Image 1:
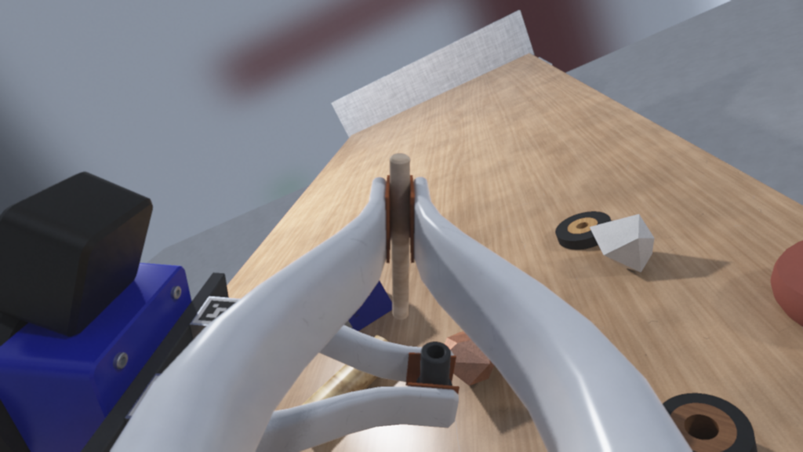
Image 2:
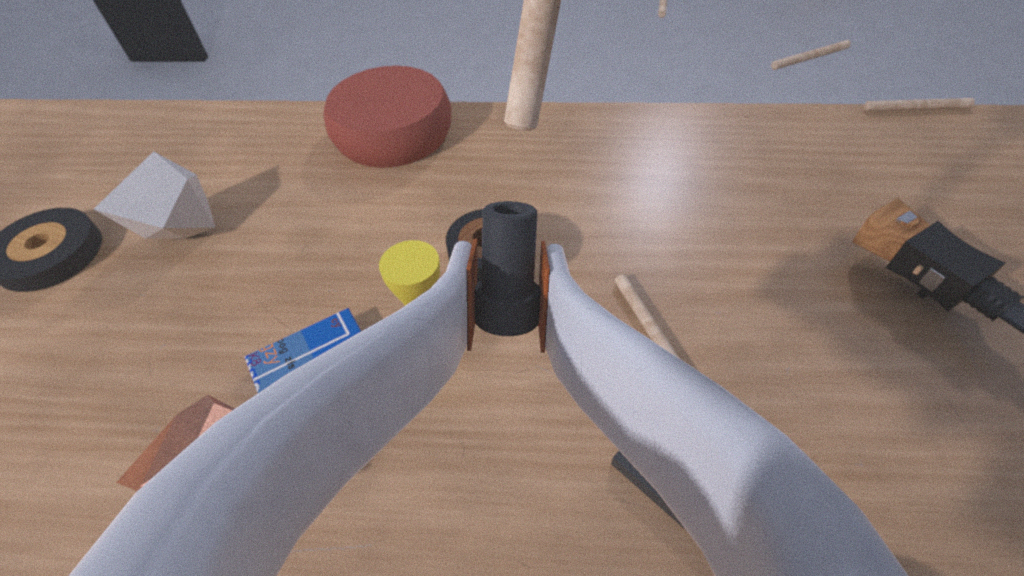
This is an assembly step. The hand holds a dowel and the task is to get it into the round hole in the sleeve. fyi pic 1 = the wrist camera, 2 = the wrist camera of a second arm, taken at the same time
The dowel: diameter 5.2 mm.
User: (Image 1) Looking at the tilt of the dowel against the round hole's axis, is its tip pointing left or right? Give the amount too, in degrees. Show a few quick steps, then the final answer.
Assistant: Tip at [400, 314]
50 mm back along its center line: [399, 181]
If it were straight, that would be at [399, 169]
The difference has a component of 1.4 px right
At about 3.84 px/mm, that's 1.4 / 3.84 = 0.4 mm
Its back end leans asin(0.4 / 50) = 0° that way
So: 0°
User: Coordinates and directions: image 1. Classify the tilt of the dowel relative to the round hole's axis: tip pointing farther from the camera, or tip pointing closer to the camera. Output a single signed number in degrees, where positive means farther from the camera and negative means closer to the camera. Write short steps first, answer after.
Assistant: If it were straight, the dowel would be seen about 50° from end-on
It's seen about 41° from end-on
Its back end leans 50 - 41 = 9° closer to the camera, so its tip points farther from the camera
So: +9
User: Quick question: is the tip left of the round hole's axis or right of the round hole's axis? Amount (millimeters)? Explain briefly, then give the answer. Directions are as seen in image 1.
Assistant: Tip at [400, 314], round hole at [435, 351]
Gap along the axis ≈ 16.8 mm
Pushed straight in, it lands at [400, 352]
Its miss has a component of 35.0 px left
Scale that way ≈ 2.91 px/mm
Offset = 35.0 / 2.91 = 12.0 mm
So: 12.0 mm left
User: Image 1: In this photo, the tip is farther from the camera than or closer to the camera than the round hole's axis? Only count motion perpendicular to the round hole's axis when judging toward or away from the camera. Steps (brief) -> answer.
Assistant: Image 1: tip at [400, 314], round hole at [435, 351]
Image 2: tip at [520, 127], round hole at [510, 208]
Let g be the gap along the axis, d the offset away from image 1's camera, and s the offset to the right in image 1
s ≈ -12.0 mm
In image 1 it looks 10.6 mm out along the axis: 0.71 g + 0.7 d + 0.04 s = 10.6
In image 2 it looks 1.2 mm across the axis (right is positive): -1.0 d + 0.01 s = 1.2
Solving: g = 16.9 mm, d = -1.3 mm
So: closer
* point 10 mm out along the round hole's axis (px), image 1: [436, 329]
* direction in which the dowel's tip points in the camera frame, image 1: [0.00, 0.79, 0.61]
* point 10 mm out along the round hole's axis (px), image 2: [511, 154]
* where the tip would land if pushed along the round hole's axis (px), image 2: [516, 230]
